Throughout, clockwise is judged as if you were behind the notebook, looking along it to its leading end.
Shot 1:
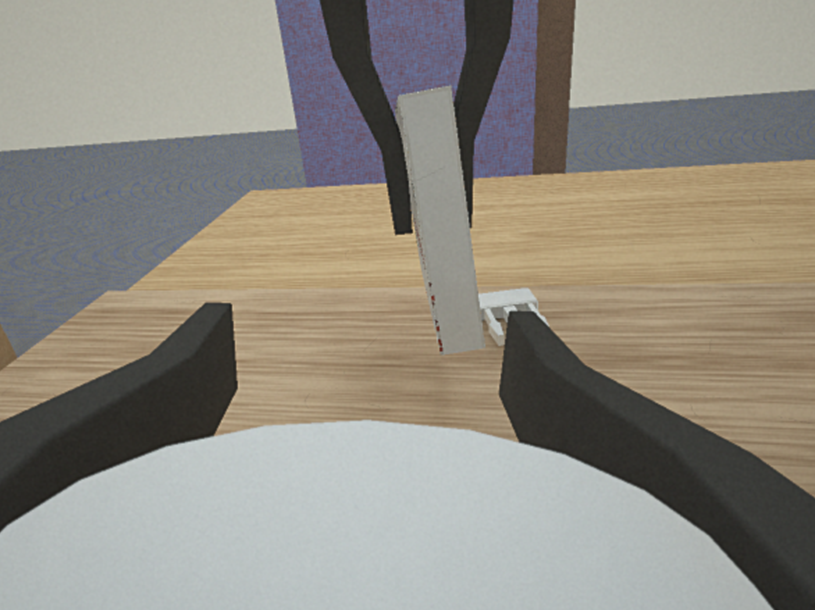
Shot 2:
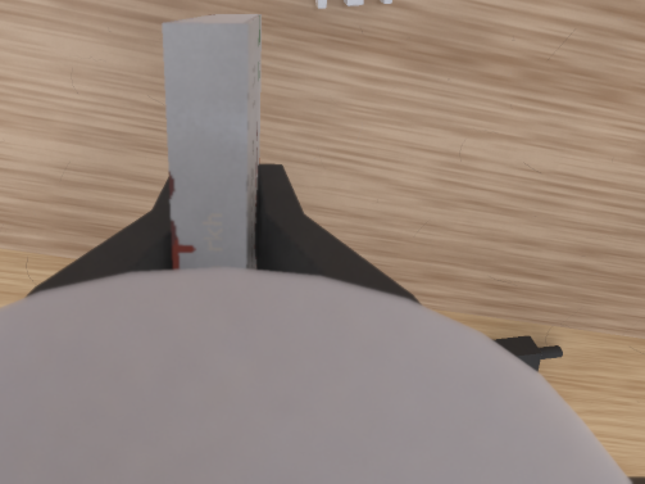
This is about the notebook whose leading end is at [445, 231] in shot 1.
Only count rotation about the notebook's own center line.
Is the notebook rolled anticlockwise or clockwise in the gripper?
clockwise
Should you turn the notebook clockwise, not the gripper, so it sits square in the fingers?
no
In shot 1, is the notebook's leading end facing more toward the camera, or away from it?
toward
